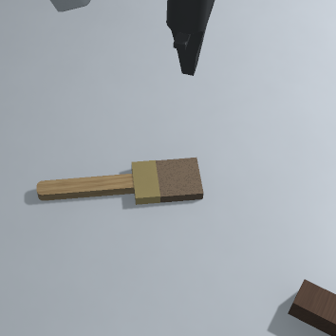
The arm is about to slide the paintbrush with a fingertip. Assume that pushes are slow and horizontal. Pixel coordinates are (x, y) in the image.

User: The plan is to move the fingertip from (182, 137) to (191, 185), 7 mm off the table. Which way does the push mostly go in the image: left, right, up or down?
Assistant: down

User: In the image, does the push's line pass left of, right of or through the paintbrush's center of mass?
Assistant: Right of it

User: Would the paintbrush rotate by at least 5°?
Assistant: Yes
